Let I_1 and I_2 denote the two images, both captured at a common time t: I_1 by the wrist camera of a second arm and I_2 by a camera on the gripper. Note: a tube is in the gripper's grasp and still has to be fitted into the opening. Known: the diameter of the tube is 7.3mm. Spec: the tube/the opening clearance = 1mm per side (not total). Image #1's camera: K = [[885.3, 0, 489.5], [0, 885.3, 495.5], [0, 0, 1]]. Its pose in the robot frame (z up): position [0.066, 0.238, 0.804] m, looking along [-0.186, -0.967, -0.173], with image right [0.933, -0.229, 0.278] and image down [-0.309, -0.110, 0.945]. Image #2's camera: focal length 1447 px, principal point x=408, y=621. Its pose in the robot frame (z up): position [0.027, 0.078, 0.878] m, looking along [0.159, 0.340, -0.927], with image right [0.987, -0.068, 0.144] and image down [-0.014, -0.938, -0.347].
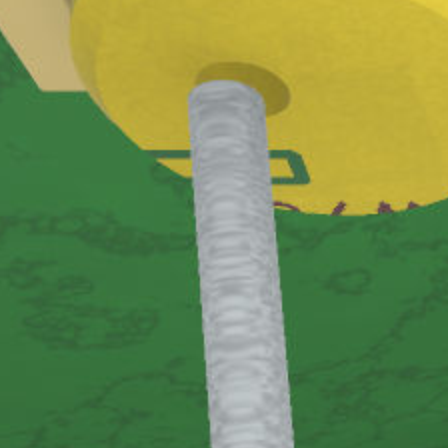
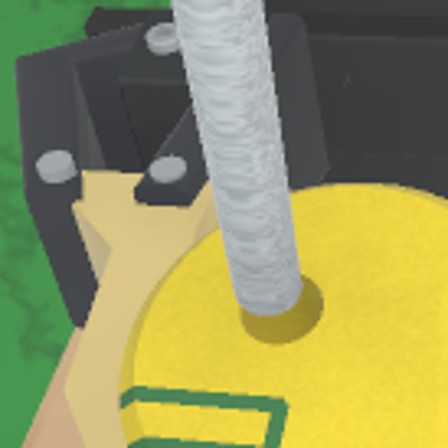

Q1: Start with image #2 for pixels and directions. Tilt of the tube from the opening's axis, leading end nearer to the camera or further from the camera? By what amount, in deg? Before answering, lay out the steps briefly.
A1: Leading end at x=267, y=287
30 mm back along its center line: x=232, y=86
If it were straight, that would be at x=190, y=87
The difference has a component of 11.8 px nearer to the camera
At about 8.72 px/mm, that's 11.8 / 8.72 = 1.4 mm
Its tail end leans asin(1.4 / 30) = 3° that way, so its leading end points further from the camera
Final answer: 3 deg further

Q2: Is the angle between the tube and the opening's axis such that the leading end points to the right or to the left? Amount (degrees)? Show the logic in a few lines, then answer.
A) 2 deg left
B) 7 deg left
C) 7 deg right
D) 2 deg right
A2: Leading end at x=267, y=287
30 mm back along its center line: x=232, y=86
If it were straight, that would be at x=190, y=87
The difference has a component of 39.2 px to the right
At about 11.43 px/mm, that's 39.2 / 11.43 = 3.4 mm
Its tail end leans asin(3.4 / 30) = 7° that way, so its leading end points to the left
Final answer: B

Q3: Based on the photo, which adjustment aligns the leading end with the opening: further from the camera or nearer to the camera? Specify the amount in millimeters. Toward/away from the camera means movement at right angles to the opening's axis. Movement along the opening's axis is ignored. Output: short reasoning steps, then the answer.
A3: Image #2: leading end at x=267, y=287, opening at x=281, y=308
Image #1: leading end at x=226, y=103, opening at x=243, y=91
Let g be the gap along the axis, d the offset away from image #2's camera, and s the offset to the right in image #2
s ≈ -0.6 mm
In image #2 it looks 2.5 mm out along the axis: 0.59 g + 0.8 d = 2.5
In image #1 it looks 1.4 mm out along the axis: 0.84 g - 0.37 d - 0.39 s = 1.4
Solving: g = 2.1 mm, d = 1.6 mm
Final answer: 1.6 mm nearer
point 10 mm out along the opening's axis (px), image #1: x=239, y=184
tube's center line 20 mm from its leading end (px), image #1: x=241, y=294
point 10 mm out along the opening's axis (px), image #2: x=260, y=251
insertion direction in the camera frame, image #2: [0.14, 0.37, 0.92]
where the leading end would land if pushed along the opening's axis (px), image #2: x=272, y=298
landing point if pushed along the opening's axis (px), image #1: x=227, y=84
